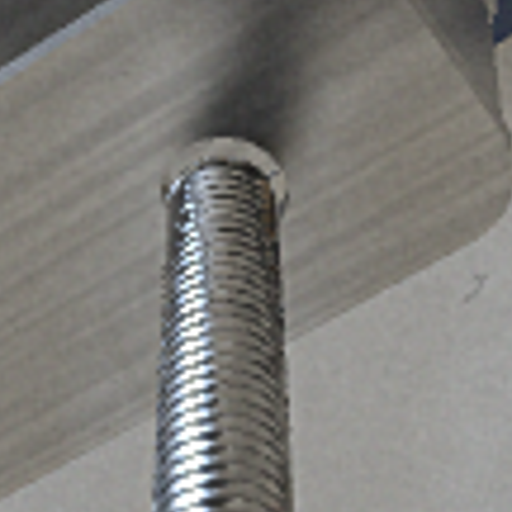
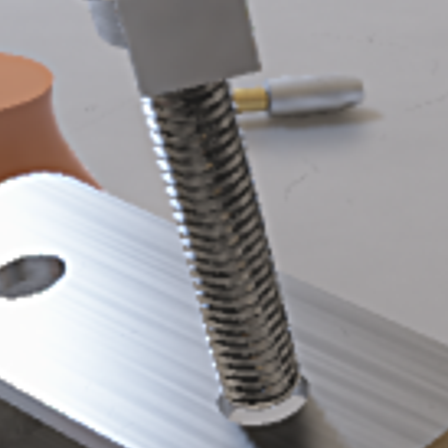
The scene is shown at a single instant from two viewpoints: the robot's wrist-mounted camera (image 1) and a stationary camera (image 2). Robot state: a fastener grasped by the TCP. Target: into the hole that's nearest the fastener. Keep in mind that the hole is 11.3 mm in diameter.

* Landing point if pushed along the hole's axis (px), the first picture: (224, 192)
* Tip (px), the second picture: (262, 384)
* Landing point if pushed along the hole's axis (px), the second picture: (264, 395)
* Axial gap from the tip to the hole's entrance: 1.6 mm
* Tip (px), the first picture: (222, 201)
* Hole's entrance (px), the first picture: (224, 193)
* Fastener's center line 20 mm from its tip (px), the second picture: (228, 255)
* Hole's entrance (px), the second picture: (263, 395)
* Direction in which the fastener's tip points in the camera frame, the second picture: [0.15, 0.79, 0.59]
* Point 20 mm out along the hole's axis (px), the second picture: (230, 259)
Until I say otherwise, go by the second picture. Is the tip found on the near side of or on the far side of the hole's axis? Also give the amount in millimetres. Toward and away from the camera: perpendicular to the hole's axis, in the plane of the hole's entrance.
Far side, 0.1 mm
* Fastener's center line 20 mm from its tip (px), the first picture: (222, 328)
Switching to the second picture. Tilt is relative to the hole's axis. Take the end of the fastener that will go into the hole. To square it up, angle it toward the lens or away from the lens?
Toward the lens
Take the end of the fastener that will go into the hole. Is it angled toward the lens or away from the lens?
Away from the lens
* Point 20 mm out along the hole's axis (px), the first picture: (205, 316)
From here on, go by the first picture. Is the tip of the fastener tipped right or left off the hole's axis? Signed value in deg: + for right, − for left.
-5
